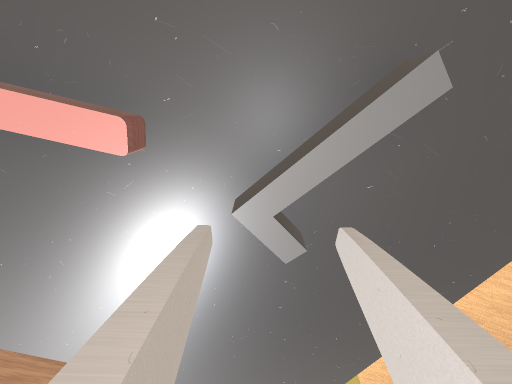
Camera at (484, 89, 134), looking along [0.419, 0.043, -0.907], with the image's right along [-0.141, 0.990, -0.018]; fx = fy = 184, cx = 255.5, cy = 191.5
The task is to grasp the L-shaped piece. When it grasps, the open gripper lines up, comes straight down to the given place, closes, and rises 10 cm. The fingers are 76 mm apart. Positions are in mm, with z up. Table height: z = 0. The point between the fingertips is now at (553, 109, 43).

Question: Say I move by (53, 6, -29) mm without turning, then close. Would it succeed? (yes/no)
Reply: no
